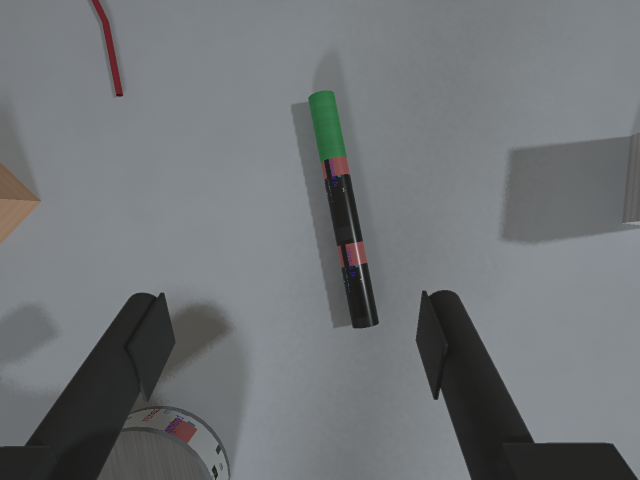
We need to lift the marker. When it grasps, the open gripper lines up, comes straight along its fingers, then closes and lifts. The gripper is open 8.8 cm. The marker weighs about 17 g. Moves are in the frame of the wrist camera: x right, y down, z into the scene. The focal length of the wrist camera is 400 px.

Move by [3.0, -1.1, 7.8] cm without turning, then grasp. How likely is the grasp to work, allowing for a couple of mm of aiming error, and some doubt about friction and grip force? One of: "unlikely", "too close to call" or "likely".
unlikely
